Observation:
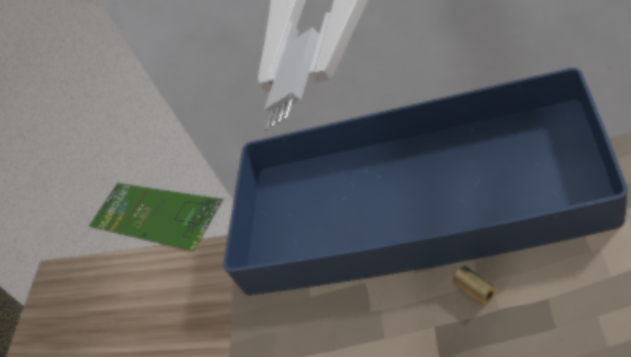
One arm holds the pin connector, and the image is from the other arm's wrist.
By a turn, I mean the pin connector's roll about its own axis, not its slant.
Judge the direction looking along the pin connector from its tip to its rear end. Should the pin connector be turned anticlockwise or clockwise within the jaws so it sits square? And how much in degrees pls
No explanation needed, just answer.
clockwise, 22°
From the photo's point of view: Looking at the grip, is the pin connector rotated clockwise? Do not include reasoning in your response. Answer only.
no
